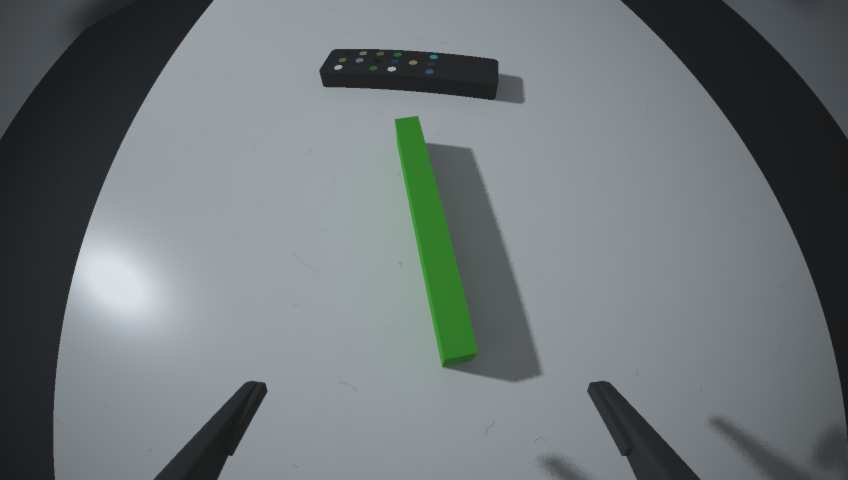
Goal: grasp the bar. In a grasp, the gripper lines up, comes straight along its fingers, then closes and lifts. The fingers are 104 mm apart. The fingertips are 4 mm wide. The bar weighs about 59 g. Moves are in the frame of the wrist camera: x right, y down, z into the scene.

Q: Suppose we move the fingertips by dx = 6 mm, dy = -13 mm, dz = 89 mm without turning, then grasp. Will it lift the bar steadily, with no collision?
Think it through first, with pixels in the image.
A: Open fingertips: [342, 302] and [530, 301]
Their height above the table: 6 mm
Way in: clear.
The fingers overlap it by 30 mm from their tips.
Width at the pads: 18 mm
Once gripped, the pads press on it head-on.
Weight: about 59 g
Center of mass: [428, 225]
The pads can hold that.
Answer: Yes.
